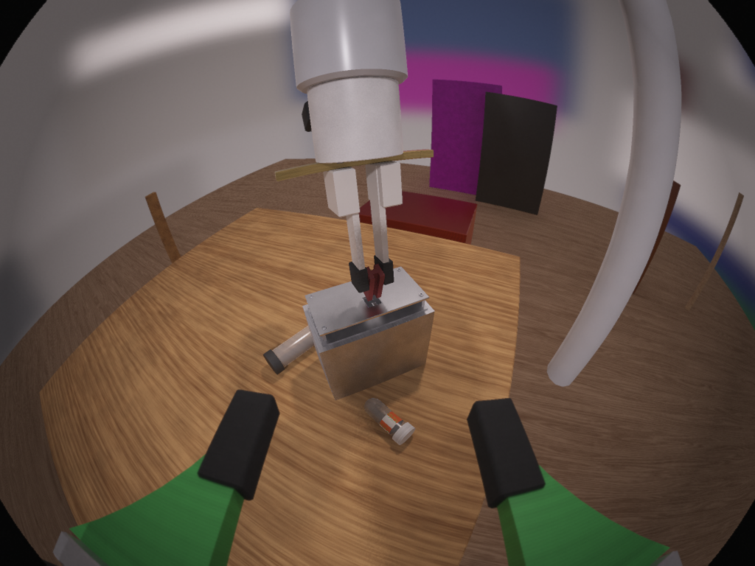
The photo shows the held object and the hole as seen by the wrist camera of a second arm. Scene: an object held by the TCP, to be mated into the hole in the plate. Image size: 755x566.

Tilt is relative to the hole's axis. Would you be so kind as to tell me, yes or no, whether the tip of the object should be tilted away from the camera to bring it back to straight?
No

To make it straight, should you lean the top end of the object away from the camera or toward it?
away

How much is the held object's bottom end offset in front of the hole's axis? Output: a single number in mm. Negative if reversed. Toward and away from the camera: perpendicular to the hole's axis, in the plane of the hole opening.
-0.7

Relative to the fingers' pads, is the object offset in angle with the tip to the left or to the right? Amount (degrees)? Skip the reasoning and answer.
0 deg

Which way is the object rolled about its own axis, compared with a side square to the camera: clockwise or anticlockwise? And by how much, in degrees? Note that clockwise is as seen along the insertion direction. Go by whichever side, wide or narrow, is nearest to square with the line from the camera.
Anticlockwise, 29 deg

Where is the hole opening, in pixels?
(372, 300)

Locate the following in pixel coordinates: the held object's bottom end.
(371, 293)

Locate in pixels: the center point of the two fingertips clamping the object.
(372, 282)

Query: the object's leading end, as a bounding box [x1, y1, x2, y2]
[363, 286, 379, 301]

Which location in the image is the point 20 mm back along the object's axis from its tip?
(373, 280)

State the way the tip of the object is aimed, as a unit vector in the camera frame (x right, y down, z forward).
[-0.08, 0.58, 0.81]

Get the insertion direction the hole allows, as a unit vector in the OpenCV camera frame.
[0.03, 0.78, 0.63]

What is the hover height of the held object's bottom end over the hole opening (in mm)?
7.1 mm

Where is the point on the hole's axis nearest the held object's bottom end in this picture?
(372, 294)

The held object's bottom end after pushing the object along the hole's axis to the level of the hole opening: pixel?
(372, 299)
